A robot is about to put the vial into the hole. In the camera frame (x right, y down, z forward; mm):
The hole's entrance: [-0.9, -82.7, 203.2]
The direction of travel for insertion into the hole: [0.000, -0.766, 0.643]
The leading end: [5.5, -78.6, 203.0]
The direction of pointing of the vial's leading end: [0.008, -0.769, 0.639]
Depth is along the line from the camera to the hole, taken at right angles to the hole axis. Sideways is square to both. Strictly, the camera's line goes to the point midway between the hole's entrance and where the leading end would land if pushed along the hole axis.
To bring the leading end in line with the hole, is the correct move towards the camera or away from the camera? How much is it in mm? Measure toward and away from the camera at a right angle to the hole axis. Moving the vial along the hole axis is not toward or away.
2.7 mm towards
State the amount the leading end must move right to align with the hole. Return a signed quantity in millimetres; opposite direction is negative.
-6.4
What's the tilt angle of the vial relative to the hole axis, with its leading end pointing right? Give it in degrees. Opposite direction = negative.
0
